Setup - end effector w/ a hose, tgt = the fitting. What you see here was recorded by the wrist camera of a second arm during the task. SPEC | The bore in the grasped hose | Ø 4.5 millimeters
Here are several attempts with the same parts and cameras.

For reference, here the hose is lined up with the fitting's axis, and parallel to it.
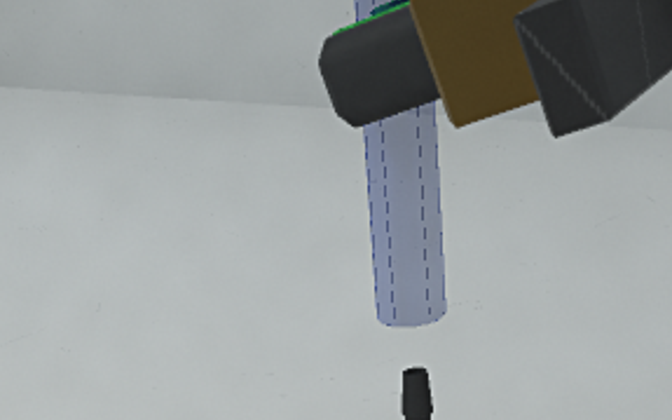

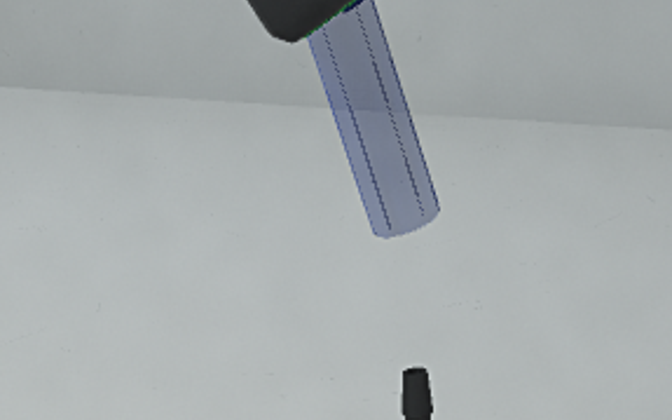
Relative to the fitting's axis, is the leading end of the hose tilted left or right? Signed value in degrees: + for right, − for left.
13
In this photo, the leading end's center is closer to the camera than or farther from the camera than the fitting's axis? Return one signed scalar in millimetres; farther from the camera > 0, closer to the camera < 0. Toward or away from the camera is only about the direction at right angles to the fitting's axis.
1.4

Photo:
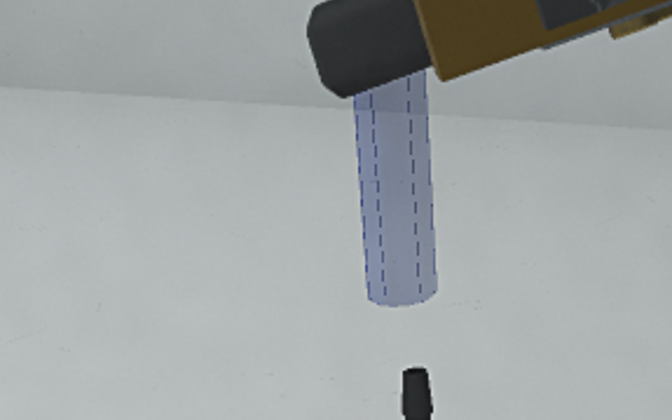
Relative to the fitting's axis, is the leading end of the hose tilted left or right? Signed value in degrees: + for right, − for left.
0
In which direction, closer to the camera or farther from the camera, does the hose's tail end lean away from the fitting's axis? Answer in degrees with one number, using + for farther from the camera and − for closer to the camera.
-2
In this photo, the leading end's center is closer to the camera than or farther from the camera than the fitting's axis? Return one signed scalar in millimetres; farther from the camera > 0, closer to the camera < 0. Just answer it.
-0.3
